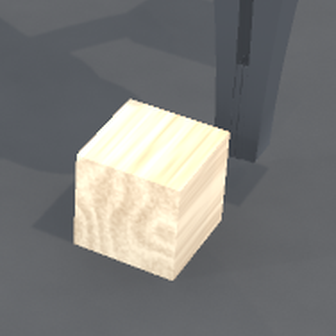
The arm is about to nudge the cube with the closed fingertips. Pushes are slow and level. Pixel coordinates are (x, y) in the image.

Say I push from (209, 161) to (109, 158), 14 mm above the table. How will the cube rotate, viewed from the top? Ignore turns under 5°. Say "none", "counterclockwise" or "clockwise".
counterclockwise
